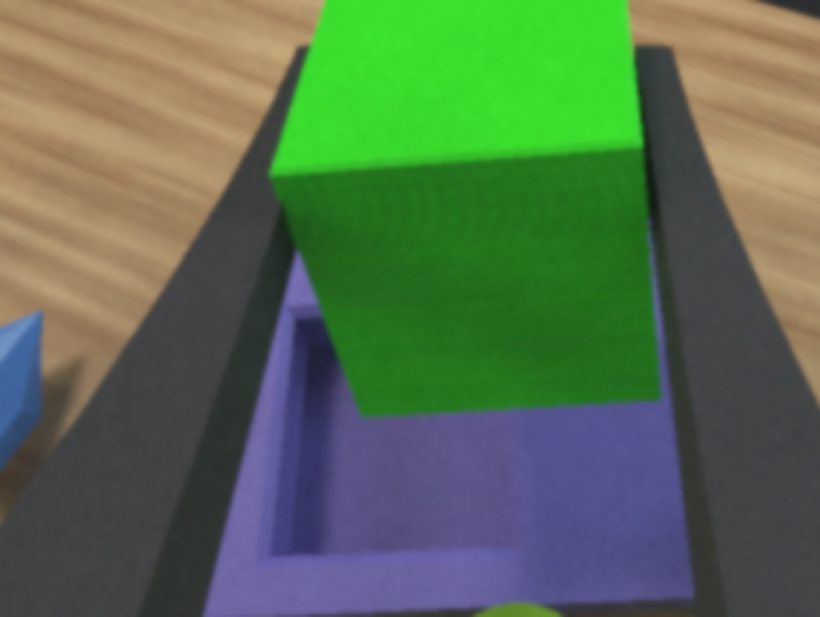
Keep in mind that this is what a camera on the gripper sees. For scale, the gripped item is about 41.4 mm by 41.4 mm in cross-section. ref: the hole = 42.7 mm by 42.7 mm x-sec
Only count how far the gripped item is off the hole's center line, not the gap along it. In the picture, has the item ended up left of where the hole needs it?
No
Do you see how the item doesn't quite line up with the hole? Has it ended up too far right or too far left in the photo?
It's ended up too far right.
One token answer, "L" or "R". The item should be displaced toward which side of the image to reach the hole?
L
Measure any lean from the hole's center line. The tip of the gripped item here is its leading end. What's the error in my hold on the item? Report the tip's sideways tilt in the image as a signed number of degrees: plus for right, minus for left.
8°
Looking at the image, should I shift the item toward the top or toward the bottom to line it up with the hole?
Shift it toward the bottom of the image.
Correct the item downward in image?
Yes
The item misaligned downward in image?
No
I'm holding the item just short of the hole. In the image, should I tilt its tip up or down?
Up
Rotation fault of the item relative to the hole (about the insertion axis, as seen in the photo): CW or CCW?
CW
